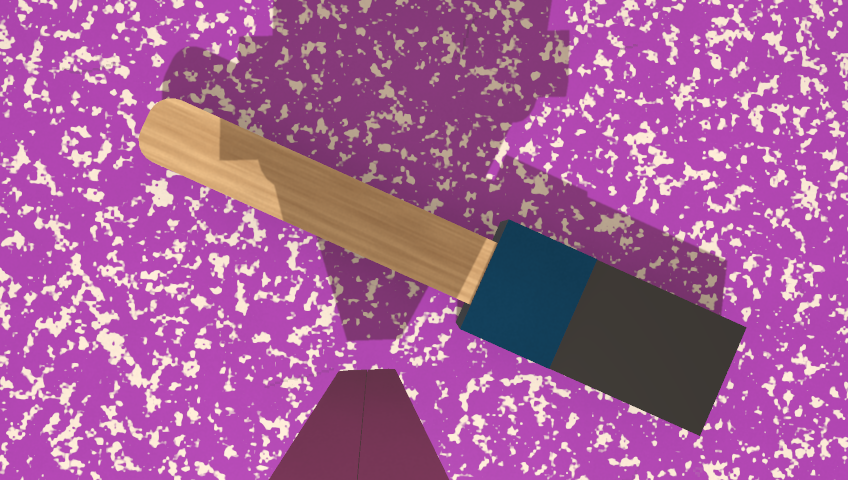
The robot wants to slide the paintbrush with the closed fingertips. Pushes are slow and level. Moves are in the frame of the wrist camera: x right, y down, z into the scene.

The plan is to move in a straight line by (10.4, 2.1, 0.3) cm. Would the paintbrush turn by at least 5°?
No

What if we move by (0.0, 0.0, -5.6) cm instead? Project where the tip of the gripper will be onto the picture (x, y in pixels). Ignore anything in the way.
(332, 465)
